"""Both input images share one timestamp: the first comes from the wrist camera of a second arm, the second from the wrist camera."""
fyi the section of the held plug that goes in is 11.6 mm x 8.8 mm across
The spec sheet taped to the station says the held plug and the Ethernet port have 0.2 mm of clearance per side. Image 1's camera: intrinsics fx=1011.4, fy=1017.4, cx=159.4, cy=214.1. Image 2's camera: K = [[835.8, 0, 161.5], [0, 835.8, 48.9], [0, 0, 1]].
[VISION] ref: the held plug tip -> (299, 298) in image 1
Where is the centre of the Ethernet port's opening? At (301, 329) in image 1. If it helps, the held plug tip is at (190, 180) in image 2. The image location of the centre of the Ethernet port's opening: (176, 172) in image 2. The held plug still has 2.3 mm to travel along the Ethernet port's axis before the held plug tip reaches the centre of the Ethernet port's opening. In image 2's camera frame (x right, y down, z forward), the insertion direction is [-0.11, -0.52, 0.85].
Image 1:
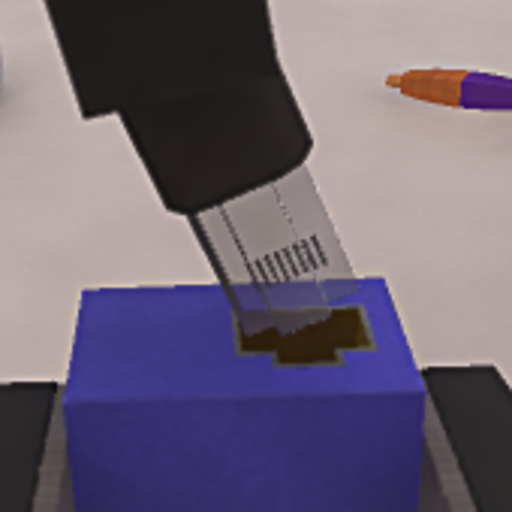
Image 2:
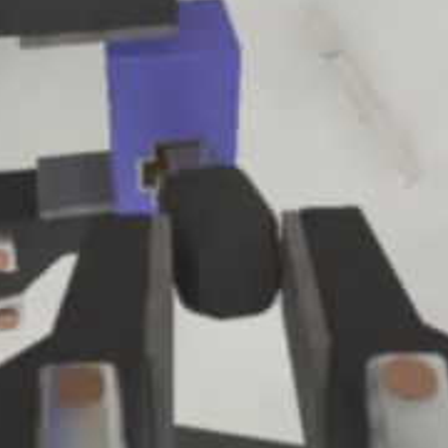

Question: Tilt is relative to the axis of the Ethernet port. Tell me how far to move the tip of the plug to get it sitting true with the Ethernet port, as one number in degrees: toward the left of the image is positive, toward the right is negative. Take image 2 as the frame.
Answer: -4°
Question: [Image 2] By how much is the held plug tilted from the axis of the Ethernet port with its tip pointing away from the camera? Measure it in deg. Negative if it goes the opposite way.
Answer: 22
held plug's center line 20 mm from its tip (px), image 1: (215, 120)
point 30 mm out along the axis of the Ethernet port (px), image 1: (303, 22)
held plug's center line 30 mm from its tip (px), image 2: (226, 256)
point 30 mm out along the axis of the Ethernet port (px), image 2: (205, 320)
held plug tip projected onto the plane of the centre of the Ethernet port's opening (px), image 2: (188, 171)
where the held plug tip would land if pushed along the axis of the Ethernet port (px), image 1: (299, 319)
